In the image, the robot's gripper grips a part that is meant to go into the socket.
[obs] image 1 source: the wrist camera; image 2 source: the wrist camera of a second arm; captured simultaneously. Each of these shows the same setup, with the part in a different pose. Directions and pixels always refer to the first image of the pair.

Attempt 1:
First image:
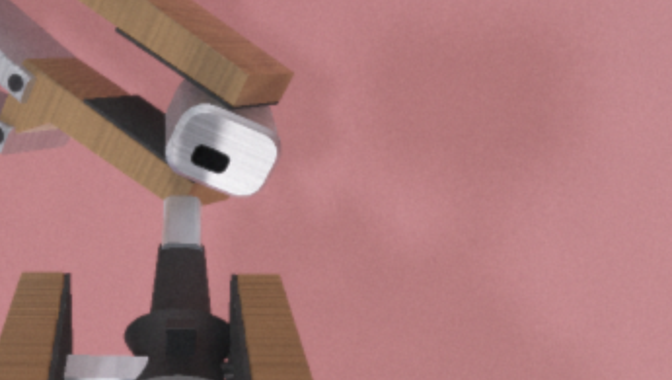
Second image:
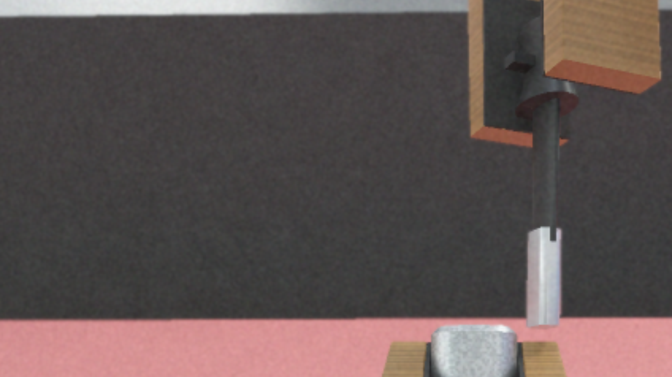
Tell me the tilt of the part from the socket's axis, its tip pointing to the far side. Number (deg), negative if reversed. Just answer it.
-1
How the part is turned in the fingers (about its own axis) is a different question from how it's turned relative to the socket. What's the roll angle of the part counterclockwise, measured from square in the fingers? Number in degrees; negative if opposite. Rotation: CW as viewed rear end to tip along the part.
0
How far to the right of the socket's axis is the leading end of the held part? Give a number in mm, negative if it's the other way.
-7.0
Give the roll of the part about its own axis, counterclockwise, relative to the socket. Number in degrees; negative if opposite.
23
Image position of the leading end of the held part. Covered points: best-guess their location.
(182,205)
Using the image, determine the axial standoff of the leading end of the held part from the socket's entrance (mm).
0.6 mm

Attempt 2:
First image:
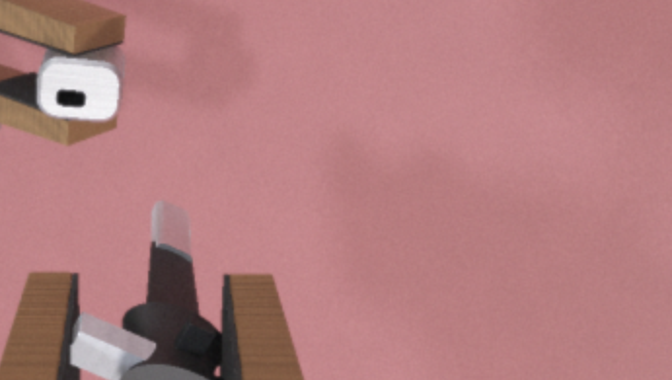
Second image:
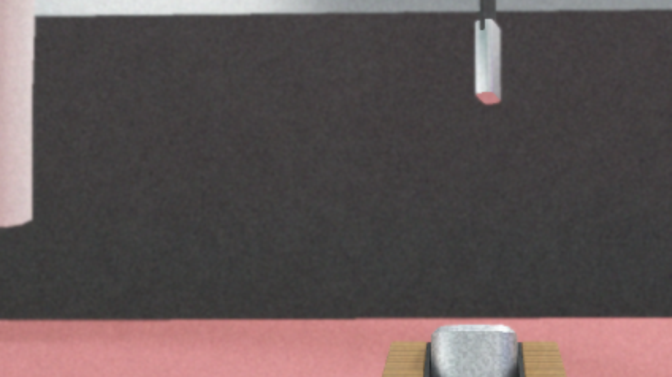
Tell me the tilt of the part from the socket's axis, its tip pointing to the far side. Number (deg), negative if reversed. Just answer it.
0
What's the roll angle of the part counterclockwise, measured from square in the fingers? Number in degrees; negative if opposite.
-27
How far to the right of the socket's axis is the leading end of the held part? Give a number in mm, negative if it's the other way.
26.8
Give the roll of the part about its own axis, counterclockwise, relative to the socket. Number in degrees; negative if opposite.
-22
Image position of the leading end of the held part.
(170,213)
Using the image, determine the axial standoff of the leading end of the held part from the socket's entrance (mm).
65.0 mm
